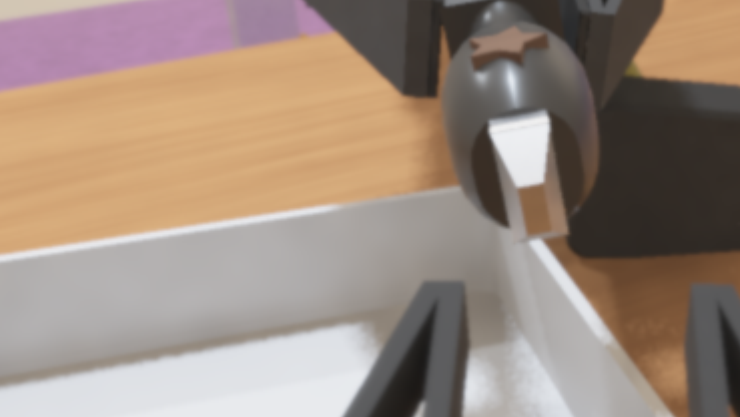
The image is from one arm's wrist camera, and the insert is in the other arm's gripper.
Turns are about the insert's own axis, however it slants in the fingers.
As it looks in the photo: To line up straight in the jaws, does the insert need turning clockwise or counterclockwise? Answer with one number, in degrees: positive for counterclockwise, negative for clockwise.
-16
